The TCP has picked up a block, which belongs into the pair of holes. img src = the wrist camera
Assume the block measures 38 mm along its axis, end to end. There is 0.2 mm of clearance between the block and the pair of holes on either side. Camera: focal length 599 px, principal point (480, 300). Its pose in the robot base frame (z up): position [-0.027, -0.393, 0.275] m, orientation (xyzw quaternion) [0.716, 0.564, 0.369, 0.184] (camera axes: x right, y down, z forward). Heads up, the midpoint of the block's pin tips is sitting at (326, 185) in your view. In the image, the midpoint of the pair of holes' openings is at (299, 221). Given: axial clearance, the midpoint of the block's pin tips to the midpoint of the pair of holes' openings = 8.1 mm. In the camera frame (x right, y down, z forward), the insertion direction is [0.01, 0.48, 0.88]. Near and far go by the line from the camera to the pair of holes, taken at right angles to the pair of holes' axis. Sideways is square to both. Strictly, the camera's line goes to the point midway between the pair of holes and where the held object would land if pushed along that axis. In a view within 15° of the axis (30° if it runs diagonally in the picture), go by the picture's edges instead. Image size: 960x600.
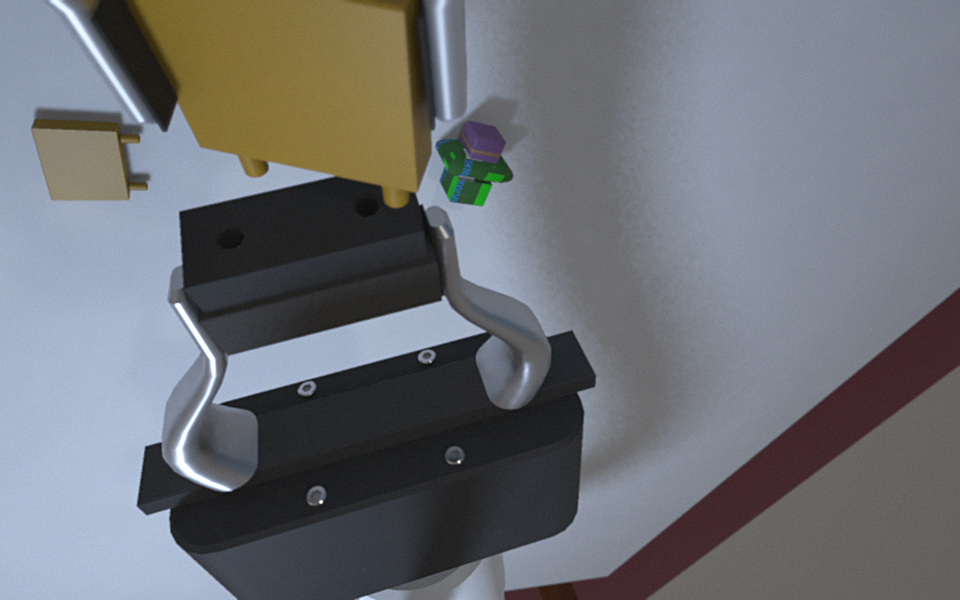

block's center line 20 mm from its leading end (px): (300, 89)
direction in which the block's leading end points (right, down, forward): [-0.04, 0.50, 0.87]
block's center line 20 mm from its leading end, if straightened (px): (292, 91)
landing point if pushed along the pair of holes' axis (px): (337, 214)
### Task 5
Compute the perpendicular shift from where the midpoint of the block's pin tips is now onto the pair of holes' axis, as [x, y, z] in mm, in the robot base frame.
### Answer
[-0.2, -6.6, -0.9]
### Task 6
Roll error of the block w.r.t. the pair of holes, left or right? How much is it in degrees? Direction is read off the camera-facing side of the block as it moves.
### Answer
29° left
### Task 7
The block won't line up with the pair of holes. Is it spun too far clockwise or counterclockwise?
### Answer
It's spun 29° too far clockwise.
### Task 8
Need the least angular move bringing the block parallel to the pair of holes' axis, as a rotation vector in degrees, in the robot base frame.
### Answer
[1, 0, 3]
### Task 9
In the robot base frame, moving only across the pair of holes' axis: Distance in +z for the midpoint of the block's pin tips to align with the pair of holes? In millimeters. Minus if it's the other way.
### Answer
-1
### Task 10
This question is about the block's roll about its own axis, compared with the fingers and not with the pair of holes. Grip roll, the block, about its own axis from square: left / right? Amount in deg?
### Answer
13° left
